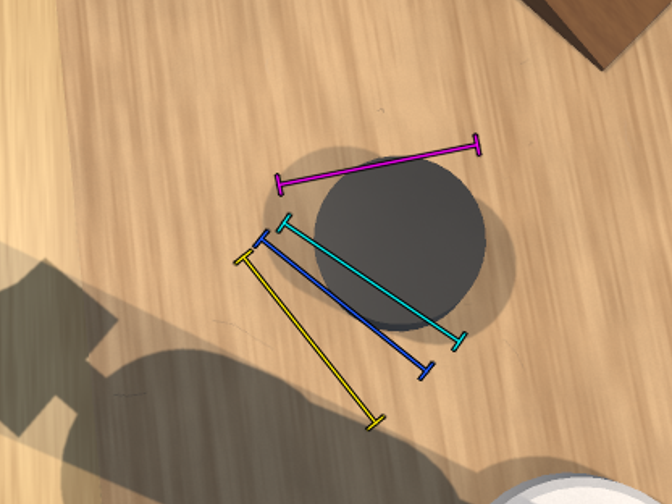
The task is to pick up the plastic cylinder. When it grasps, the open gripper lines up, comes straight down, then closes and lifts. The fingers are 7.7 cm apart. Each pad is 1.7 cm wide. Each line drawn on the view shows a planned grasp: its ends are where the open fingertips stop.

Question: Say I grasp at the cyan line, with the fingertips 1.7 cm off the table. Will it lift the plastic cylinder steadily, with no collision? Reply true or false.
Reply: true
